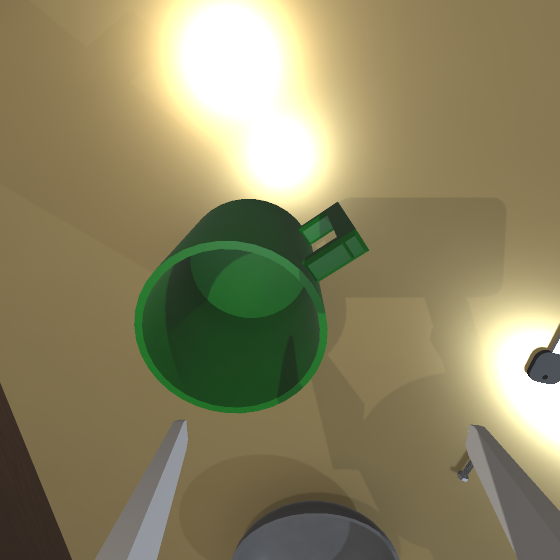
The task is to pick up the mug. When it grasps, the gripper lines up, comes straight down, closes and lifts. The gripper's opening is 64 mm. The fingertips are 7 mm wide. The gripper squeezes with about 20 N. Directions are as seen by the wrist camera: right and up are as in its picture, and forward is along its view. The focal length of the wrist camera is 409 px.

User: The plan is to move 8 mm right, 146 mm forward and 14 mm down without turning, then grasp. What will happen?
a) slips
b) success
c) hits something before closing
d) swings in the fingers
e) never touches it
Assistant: c
